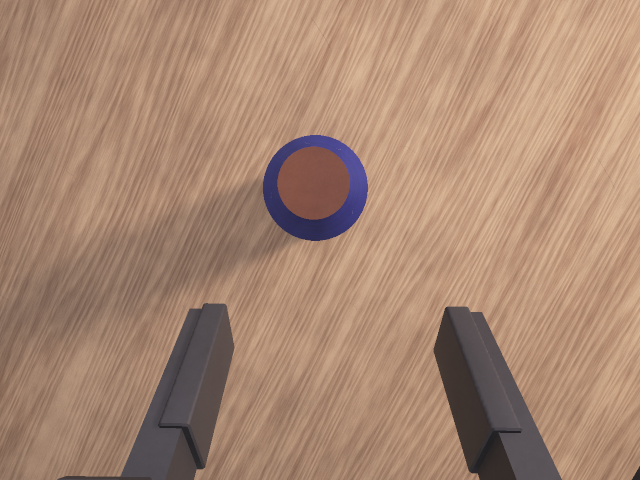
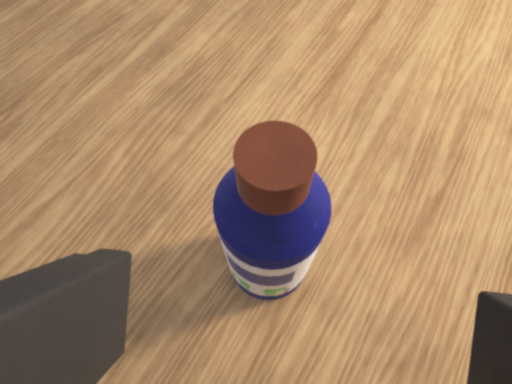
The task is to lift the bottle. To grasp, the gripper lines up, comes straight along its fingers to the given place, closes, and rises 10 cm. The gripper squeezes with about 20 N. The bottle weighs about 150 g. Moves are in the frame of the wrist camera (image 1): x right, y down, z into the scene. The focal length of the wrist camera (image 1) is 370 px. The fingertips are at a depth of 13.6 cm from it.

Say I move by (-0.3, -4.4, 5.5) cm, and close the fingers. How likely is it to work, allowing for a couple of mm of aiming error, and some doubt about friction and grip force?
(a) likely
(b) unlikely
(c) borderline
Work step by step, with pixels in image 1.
Open fingertips: (251, 217) and (398, 218)
Their height above the table: 8.0 cm
Way in: clear.
The fingers overlap it by 2.0 cm from their tips.
Width at the pads: 4.9 cm
Once gripped, the pads press on it about 10° from head-on.
Weight: about 150 g
Center of mass: (316, 191)
The pads can hold that.
Answer: a

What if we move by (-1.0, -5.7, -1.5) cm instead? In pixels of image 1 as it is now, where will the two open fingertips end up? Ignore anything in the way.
(188, 161) and (421, 164)

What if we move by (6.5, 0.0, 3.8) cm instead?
(389, 307) and (551, 309)

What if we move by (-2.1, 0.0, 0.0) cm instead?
(173, 326) and (380, 329)
